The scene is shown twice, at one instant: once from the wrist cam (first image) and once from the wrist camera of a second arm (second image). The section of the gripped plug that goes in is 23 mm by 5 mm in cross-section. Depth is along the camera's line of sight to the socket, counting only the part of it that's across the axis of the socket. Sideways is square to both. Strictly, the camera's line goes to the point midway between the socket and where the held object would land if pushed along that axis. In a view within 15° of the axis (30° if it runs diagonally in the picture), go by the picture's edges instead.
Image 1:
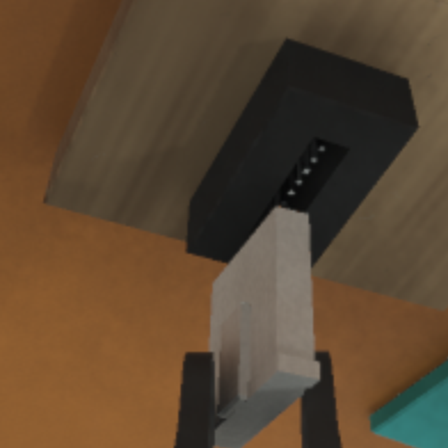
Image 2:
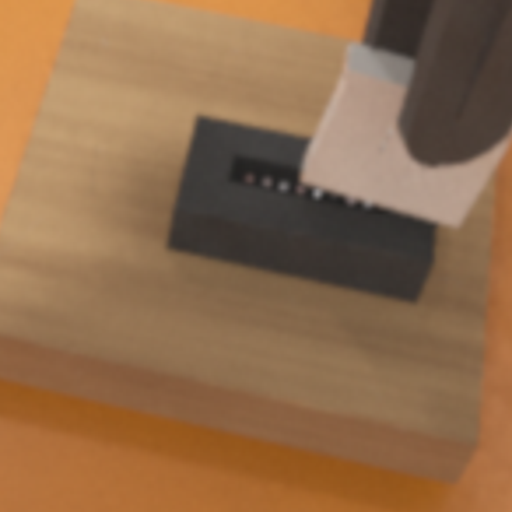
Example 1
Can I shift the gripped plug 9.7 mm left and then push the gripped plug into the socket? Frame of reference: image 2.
Not yet. Tilt the gripped plug's back end 6° left and 3° closer to the camera, pivoting on its leading end. Then make that move, and slide it straight in.
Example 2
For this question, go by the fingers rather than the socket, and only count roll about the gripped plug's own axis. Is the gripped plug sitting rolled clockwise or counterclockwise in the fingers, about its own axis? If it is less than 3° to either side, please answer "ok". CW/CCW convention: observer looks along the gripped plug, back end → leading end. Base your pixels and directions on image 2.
clockwise
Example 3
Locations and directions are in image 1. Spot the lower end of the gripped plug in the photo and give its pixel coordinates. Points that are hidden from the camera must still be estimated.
(258, 249)
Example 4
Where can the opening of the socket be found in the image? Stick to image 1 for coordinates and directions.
(295, 195)
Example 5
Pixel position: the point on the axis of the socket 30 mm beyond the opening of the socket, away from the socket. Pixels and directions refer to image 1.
(306, 406)
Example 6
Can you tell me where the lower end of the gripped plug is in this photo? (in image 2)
(380, 193)
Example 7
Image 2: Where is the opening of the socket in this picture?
(311, 184)
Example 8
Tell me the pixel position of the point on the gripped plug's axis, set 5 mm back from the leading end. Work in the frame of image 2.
(392, 170)
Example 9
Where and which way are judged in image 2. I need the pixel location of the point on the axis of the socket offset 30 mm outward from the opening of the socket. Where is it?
(356, 33)
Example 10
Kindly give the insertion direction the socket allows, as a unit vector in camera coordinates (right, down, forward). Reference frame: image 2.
[-0.04, 0.61, 0.79]
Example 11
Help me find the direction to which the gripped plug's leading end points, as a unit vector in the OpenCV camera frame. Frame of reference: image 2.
[-0.15, 0.61, 0.78]
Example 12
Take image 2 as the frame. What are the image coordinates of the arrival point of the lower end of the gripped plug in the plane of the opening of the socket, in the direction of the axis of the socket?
(375, 206)
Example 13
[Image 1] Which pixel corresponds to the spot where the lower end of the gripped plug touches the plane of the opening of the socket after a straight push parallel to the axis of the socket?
(258, 232)
